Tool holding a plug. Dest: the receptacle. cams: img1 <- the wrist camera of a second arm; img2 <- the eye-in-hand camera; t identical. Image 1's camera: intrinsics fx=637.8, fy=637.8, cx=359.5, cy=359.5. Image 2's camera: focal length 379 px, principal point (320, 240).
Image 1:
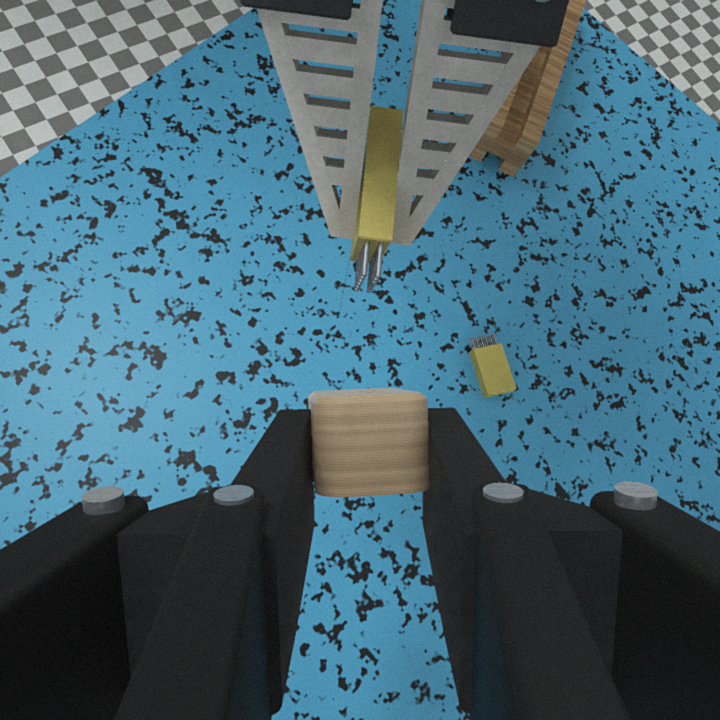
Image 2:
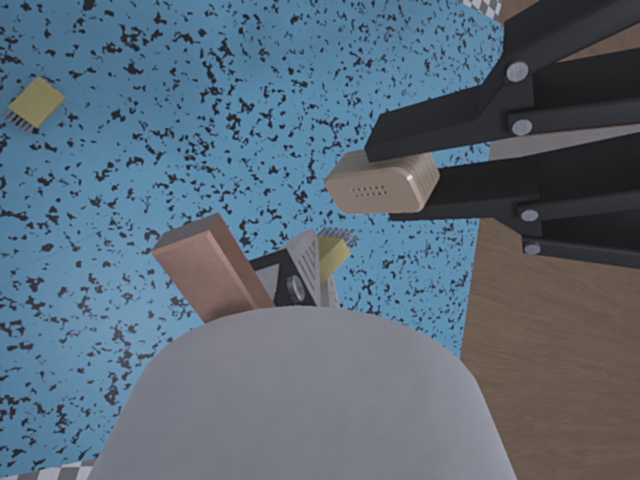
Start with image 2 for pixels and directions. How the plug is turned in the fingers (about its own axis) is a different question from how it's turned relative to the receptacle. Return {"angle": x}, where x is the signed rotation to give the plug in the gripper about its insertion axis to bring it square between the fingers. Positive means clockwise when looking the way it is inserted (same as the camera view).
{"angle": 3}
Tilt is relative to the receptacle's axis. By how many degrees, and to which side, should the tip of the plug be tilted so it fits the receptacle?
9° to the left
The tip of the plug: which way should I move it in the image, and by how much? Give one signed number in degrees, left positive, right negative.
9°
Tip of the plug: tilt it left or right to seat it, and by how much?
Left by 9°
